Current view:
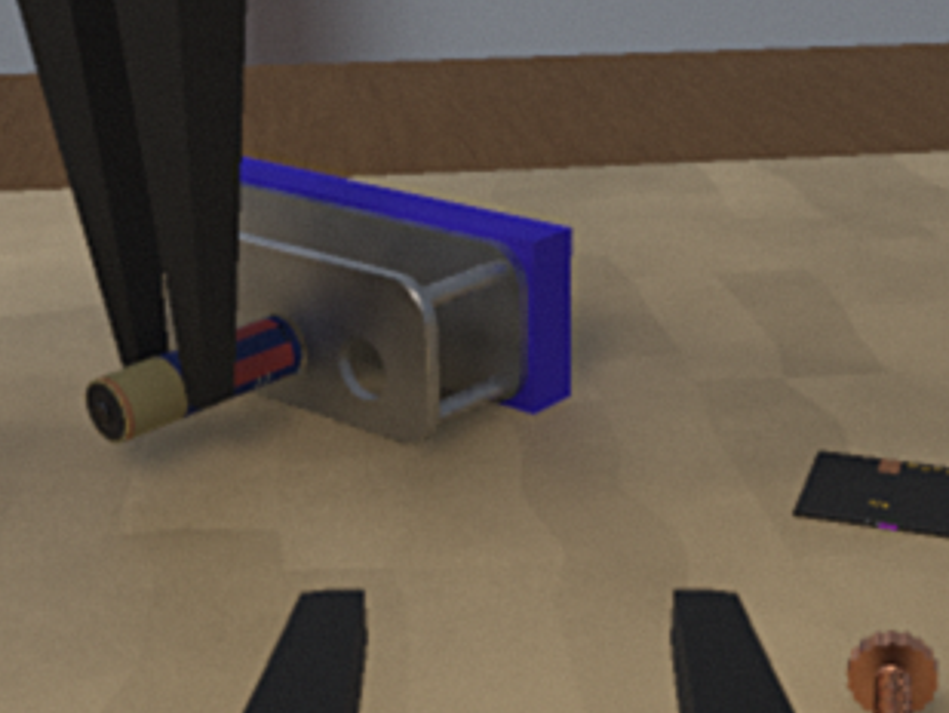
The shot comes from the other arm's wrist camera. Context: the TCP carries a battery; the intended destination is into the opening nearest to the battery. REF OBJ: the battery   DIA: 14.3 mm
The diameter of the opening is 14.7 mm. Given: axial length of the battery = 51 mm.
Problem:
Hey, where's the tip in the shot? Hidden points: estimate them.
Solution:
(281, 345)

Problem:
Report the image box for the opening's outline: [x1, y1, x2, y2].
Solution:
[263, 313, 306, 374]

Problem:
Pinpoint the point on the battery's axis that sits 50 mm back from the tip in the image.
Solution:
(105, 412)

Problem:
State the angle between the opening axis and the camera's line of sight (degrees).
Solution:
52°

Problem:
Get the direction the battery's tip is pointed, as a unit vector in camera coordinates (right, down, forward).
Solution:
[0.63, -0.40, 0.67]

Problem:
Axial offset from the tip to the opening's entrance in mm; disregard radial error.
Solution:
1.0 mm

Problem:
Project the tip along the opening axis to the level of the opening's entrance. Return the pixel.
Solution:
(284, 344)

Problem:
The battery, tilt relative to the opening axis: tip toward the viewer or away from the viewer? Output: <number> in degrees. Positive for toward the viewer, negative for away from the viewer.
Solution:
0

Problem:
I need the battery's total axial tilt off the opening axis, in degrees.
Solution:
0°
